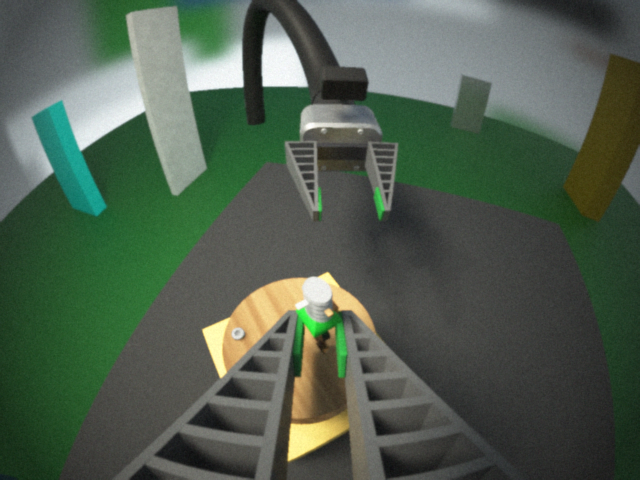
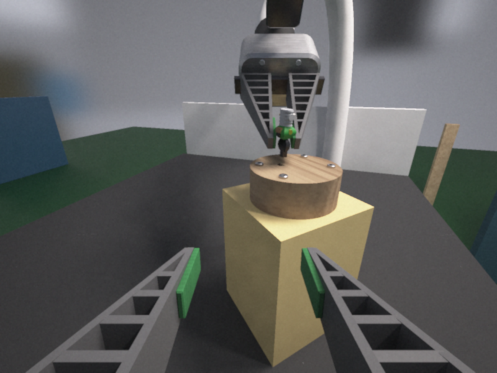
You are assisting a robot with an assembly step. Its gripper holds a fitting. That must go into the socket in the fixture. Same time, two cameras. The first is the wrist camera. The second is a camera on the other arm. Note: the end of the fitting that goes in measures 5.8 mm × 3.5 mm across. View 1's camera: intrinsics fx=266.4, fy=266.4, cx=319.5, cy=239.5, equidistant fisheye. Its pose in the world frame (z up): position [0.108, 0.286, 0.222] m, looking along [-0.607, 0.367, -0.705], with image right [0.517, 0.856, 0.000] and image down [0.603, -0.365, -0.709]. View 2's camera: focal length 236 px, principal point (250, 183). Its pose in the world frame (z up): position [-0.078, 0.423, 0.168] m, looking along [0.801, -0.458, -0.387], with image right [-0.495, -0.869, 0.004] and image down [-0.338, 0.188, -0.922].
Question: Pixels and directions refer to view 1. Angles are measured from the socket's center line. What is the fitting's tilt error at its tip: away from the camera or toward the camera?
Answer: The tip is off by 2° toward the camera.
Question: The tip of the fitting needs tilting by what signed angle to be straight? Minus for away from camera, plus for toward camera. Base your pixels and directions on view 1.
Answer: -2°
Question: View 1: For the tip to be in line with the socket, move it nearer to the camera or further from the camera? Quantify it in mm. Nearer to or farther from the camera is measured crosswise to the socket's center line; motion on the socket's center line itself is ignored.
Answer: 0 mm
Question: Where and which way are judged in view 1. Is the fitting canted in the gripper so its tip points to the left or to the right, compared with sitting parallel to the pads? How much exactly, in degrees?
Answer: right, 1°
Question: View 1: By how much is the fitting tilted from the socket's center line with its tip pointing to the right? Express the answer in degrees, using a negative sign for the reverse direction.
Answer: 1
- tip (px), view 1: (319, 339)
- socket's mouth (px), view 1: (323, 346)
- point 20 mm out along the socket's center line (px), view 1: (324, 327)
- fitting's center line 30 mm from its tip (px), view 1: (317, 300)
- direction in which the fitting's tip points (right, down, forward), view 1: [0.02, 0.73, 0.68]
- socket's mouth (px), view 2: (280, 164)
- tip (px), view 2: (282, 156)
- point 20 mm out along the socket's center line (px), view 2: (281, 140)
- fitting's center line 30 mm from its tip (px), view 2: (286, 118)
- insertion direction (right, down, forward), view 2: [0.00, 0.92, 0.39]
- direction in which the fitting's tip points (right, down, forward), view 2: [-0.02, 0.91, 0.42]
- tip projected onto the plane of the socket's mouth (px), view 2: (282, 165)
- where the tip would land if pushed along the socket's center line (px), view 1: (319, 345)
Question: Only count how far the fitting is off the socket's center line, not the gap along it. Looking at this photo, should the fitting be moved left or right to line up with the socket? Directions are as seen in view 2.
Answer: It should be moved left.
